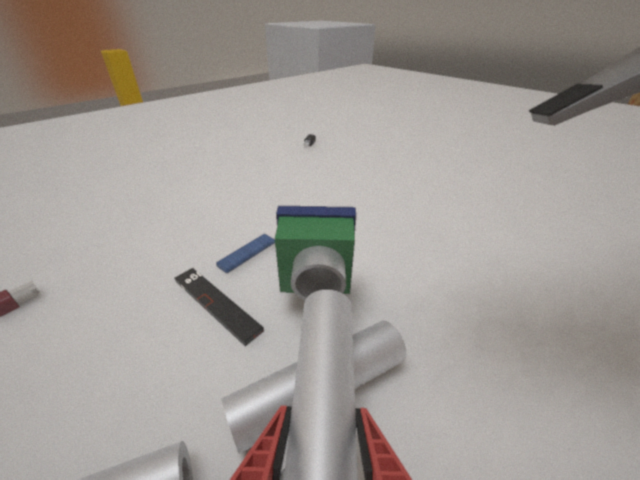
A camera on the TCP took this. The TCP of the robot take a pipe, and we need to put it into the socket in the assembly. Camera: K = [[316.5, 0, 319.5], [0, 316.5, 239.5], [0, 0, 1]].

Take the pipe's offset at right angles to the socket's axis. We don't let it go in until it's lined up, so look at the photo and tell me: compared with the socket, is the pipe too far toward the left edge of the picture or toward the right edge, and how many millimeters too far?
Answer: Toward the right edge, 5.9 mm

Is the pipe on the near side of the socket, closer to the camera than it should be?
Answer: No

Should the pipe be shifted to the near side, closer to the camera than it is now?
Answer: Yes

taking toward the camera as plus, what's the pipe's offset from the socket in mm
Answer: -5.0 mm
